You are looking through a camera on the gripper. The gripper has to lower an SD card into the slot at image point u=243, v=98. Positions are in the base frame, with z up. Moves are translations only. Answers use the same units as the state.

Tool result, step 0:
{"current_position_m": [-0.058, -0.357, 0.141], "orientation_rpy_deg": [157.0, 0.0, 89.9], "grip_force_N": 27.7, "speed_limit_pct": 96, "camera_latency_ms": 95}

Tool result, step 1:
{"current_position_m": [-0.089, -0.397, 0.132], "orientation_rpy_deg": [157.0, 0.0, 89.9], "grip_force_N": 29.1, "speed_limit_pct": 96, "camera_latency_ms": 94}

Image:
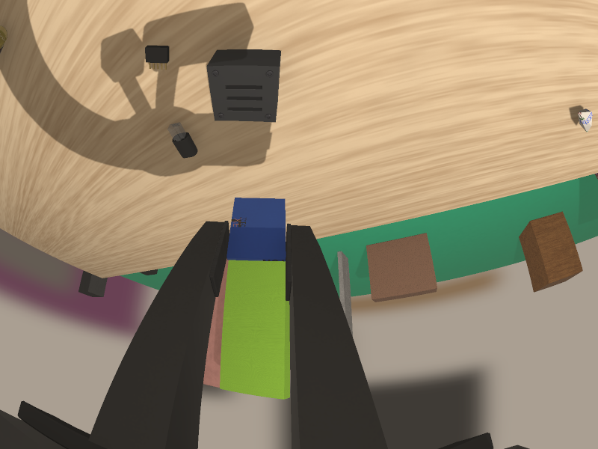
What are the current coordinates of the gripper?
[-0.089, -0.397, 0.132]
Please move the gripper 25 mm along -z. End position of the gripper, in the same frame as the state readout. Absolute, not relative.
[-0.089, -0.397, 0.107]
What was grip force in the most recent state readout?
29.1 N
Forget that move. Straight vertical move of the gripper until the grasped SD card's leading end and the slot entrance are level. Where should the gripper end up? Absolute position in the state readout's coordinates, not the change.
[-0.089, -0.397, 0.048]
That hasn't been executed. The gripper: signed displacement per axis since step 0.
[-0.031, -0.040, -0.009]
